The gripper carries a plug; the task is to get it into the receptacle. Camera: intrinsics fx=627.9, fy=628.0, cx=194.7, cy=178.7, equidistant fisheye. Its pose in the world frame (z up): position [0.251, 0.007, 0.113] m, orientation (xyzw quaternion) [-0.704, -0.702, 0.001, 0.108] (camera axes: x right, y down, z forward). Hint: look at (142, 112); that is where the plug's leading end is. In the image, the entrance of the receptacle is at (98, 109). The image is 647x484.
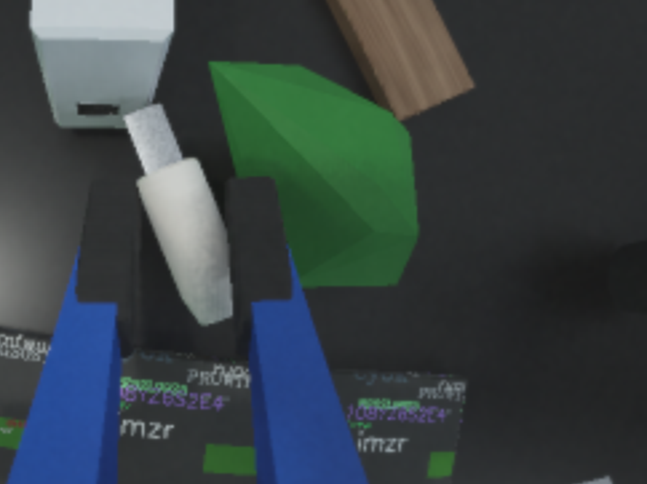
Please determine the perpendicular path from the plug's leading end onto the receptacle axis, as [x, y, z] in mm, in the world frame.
[0.0, -8.5, -8.4]

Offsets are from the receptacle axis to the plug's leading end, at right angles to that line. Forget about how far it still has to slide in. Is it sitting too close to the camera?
Yes

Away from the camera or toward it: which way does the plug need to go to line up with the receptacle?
away

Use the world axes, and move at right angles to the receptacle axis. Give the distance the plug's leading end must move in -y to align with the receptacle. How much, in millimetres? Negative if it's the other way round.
+9

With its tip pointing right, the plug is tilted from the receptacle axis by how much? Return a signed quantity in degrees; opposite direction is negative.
-22

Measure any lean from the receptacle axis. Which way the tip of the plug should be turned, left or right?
It should be turned to the right.

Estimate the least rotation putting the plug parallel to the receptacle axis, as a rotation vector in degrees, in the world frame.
[0, -1, -22]

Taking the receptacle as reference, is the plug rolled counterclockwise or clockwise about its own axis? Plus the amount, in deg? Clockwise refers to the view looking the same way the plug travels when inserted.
Unclear from this view: probably between 15° clockwise and 16° counterclockwise. I'd look again from closer, or from another side.
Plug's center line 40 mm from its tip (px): (221, 307)
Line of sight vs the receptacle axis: 75°
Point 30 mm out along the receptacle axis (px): (96, 257)
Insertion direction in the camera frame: [-0.01, -0.99, 0.15]
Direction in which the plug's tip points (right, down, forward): [-0.38, -0.92, 0.07]
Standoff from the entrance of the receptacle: 3 mm
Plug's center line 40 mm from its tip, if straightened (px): (143, 324)
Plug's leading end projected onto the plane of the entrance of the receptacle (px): (142, 99)
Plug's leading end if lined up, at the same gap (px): (98, 122)
